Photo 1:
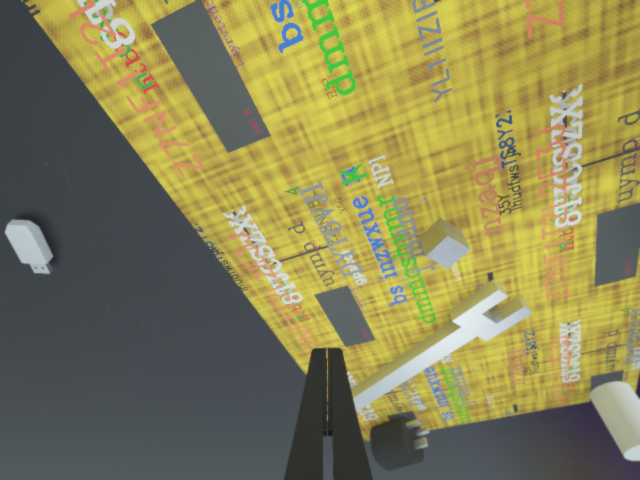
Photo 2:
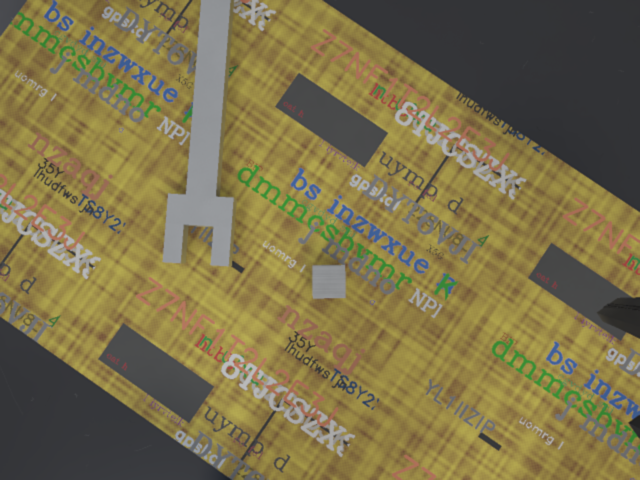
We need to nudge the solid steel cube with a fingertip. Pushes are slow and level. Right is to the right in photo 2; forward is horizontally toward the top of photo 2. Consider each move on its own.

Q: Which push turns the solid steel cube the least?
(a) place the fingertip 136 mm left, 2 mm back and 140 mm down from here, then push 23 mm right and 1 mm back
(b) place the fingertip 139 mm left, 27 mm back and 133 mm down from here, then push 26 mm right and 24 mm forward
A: (b)
